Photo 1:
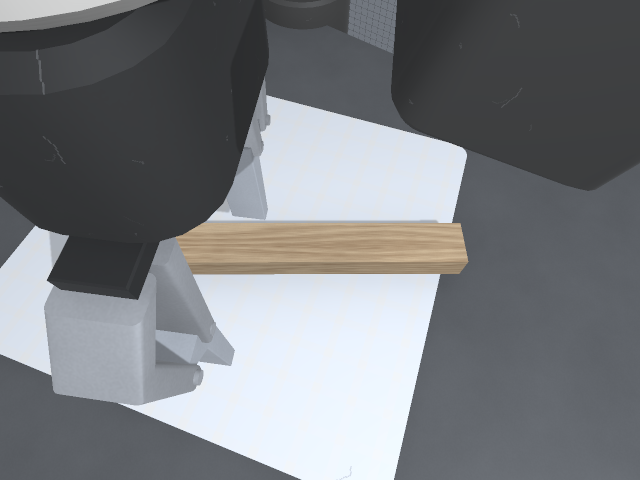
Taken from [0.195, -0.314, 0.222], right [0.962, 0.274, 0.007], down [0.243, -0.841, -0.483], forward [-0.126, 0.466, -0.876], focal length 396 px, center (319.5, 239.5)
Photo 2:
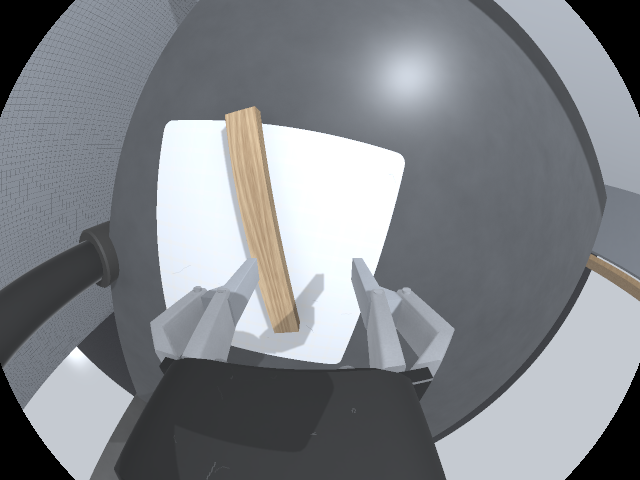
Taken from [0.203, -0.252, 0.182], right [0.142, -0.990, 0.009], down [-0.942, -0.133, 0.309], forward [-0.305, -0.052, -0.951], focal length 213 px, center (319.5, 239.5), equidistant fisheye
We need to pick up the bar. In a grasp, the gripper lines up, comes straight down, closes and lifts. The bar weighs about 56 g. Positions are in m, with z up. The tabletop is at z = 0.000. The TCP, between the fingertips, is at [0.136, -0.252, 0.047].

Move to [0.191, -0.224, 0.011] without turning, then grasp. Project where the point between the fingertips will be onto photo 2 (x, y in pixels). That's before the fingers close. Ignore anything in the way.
[281, 183]

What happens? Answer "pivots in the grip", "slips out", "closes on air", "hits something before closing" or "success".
hits something before closing
